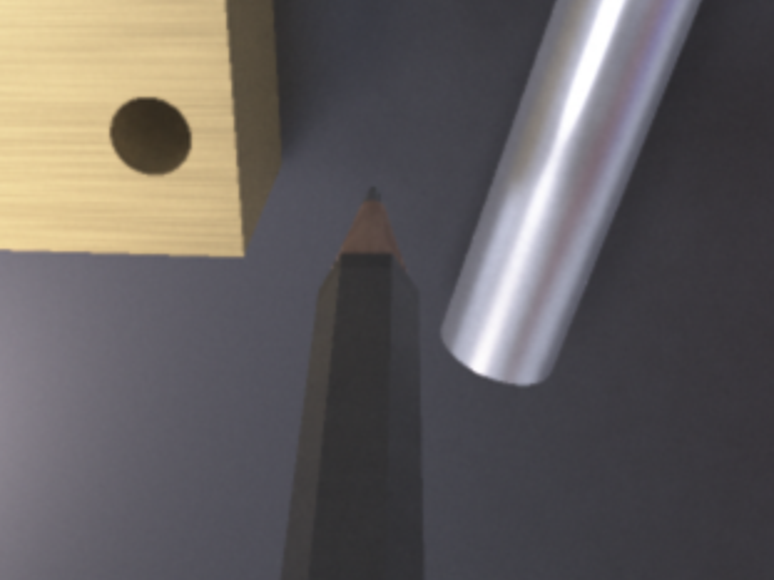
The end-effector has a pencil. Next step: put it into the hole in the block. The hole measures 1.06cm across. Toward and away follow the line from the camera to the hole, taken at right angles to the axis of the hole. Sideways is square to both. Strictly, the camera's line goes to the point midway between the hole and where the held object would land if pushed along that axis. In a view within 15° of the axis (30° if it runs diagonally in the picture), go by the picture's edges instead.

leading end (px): (373, 189)
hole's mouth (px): (150, 136)
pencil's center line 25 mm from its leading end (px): (367, 308)
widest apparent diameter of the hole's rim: 85 px
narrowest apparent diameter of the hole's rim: 76 px
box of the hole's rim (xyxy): [109, 96, 191, 175]
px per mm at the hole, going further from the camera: 7.2
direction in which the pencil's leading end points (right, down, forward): [0.12, -0.39, 0.91]
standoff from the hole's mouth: 4.7 mm
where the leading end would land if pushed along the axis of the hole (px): (377, 173)
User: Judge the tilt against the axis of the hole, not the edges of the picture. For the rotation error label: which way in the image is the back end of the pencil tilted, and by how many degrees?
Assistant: Right, 4°
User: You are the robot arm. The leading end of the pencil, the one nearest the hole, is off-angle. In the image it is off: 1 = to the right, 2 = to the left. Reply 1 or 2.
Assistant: 2
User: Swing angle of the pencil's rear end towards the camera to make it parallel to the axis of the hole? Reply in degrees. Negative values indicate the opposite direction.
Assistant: 1
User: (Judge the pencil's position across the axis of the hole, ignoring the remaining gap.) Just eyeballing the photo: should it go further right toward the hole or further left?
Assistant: It should go further left.
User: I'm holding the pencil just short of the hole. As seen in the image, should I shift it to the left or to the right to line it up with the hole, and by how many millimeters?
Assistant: To the left, 27.2 mm
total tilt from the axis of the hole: 4°
